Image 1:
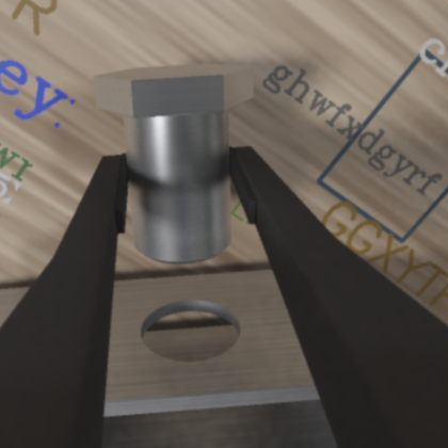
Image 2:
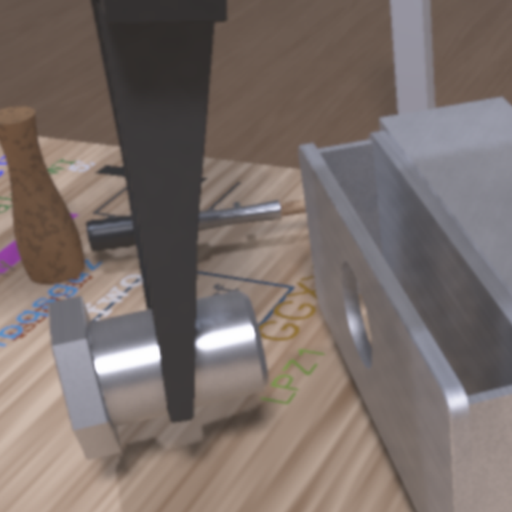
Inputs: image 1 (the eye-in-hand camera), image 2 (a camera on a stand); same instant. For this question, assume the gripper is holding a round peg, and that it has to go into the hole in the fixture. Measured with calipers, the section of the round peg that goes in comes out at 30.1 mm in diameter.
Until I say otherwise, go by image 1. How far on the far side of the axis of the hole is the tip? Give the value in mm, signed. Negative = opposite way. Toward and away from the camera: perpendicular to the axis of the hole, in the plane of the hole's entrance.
0.1
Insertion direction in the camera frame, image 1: [0.06, 0.96, 0.27]
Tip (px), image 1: (182, 244)
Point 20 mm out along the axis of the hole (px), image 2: (290, 329)
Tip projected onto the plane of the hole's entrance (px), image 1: (187, 327)
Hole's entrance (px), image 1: (190, 327)
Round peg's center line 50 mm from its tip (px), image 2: (78, 379)
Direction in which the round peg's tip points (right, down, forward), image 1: [0.06, 0.96, 0.27]
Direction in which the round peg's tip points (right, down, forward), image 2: [0.94, -0.23, 0.26]
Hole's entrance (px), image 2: (356, 315)
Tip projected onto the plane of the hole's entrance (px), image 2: (357, 317)
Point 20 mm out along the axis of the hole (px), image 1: (187, 272)
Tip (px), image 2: (257, 339)
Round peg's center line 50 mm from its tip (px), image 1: (173, 82)
